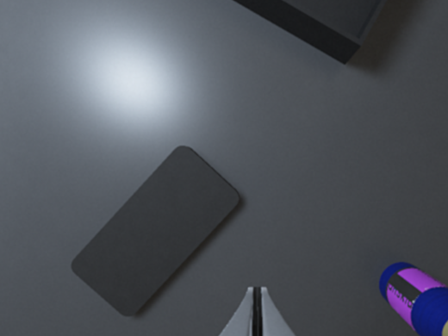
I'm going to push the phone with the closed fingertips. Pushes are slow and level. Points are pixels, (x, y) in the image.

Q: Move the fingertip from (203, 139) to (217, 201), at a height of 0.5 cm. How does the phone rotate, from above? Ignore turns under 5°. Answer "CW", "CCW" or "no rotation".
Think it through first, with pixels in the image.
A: In the image, it goes mostly down.
The center of mass is at (156, 231).
The push's line passes right of the center of mass.
Pushing down, right of the center of mass, turns it clockwise.
Answer: CW
